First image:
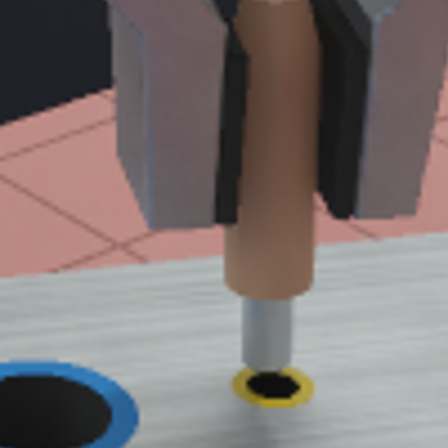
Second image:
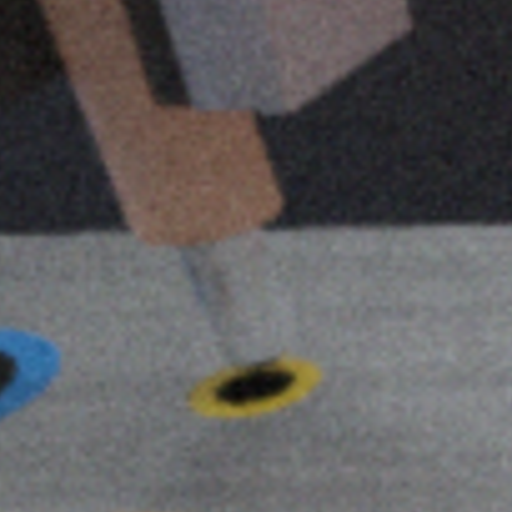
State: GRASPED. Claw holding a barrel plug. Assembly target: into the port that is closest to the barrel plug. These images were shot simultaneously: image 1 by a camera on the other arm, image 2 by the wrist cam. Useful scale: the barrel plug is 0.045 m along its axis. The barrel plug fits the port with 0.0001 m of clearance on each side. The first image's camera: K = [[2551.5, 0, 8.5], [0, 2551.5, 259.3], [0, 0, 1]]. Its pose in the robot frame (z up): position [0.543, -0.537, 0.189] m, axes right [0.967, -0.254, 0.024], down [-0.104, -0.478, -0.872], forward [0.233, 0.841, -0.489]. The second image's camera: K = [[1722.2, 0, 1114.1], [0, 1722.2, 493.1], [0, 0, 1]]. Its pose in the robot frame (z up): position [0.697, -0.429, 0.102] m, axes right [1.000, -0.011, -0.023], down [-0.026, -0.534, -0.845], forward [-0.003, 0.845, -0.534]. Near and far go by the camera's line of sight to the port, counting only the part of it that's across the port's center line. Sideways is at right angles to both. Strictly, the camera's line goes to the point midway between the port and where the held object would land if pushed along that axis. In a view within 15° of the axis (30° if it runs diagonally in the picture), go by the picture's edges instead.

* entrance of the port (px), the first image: (272, 385)
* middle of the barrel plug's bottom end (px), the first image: (266, 365)
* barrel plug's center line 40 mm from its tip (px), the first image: (273, 31)
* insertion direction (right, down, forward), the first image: [-0.02, 0.87, 0.49]
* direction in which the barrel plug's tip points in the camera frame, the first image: [0.03, 0.87, 0.49]
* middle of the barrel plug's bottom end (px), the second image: (262, 357)
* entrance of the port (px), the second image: (255, 387)
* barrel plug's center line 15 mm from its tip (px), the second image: (189, 165)
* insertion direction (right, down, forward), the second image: [0.02, 0.84, 0.53]
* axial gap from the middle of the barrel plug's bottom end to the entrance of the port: 1.3 mm
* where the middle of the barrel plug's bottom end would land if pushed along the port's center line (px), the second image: (267, 372)
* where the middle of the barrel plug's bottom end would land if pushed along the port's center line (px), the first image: (265, 375)

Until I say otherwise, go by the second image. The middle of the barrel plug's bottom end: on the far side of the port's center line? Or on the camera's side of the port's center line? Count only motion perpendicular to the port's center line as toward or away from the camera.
far side

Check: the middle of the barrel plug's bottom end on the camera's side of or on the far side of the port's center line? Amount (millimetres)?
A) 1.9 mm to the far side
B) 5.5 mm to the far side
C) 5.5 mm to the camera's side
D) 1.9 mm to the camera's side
A
